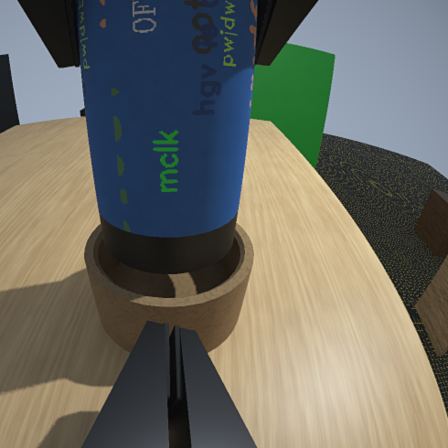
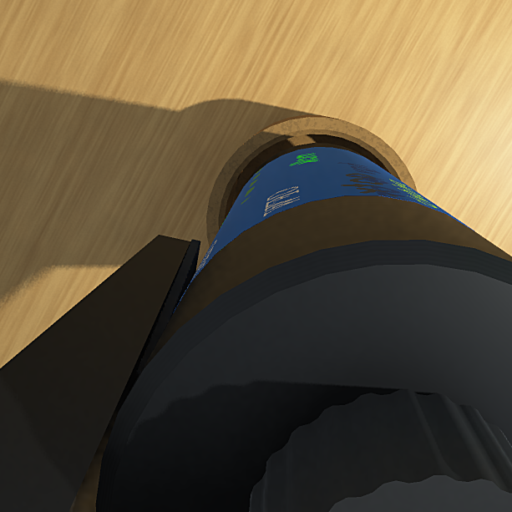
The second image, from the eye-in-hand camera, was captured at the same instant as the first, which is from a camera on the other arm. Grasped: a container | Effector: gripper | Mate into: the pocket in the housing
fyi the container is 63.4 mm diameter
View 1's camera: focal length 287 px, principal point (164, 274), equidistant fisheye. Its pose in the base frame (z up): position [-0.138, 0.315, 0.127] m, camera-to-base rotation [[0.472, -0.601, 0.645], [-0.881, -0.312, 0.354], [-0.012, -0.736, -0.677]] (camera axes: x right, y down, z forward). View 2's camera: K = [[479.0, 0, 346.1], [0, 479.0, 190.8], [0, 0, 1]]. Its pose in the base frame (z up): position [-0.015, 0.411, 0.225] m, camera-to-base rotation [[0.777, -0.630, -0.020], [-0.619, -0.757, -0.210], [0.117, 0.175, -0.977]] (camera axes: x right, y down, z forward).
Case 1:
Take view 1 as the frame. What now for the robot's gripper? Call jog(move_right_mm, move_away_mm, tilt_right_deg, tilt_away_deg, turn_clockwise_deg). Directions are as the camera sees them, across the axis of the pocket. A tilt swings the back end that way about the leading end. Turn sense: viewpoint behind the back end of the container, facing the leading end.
jog(0.2, -1.3, 0, 0, 0)
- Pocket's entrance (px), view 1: (169, 242)
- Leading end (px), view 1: (168, 233)
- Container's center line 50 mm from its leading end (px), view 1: (168, 132)
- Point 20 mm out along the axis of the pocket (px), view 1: (168, 206)
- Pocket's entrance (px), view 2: (316, 225)
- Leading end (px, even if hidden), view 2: (318, 225)
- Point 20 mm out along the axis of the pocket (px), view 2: (319, 239)
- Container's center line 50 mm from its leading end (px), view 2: (328, 268)
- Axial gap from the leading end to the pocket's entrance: 4 mm
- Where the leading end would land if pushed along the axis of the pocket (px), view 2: (317, 222)
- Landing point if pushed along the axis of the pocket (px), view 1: (168, 240)
